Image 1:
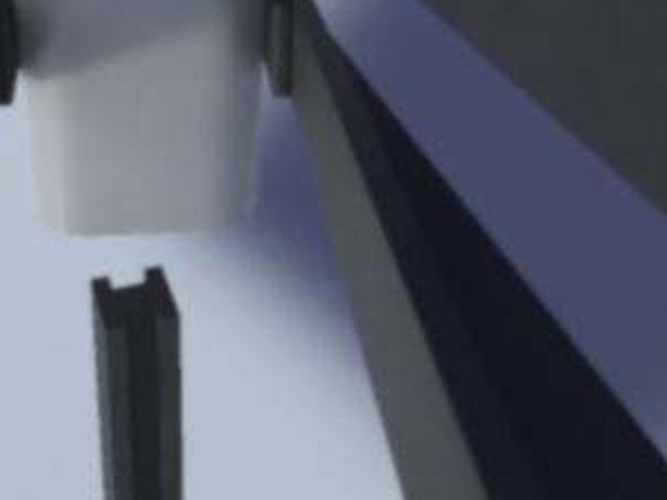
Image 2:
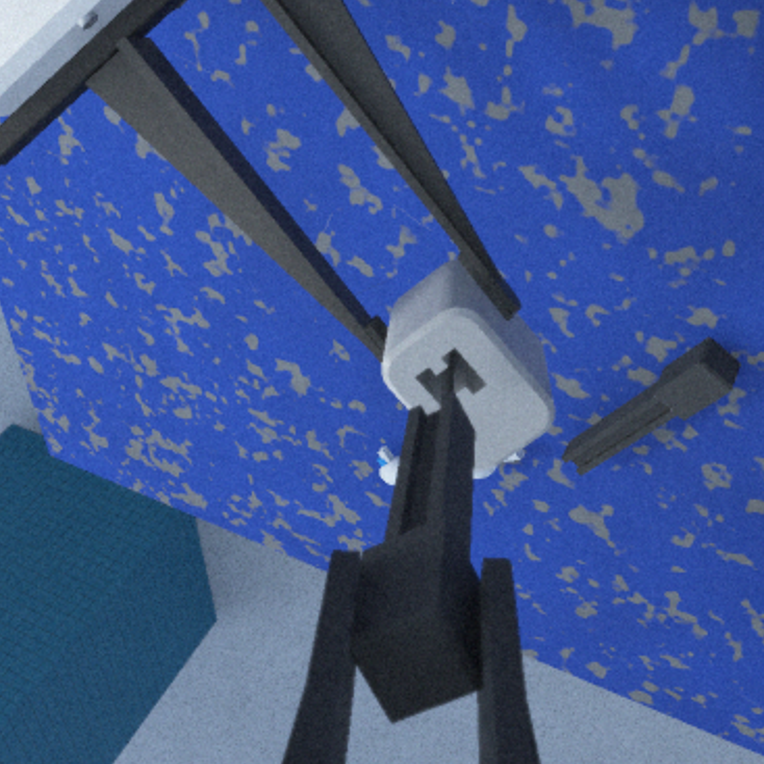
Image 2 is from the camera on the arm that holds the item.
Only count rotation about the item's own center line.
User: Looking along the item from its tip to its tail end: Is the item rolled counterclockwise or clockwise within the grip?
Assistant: Clockwise
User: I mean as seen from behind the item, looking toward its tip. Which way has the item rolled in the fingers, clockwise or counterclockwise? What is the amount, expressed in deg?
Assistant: 29° counterclockwise
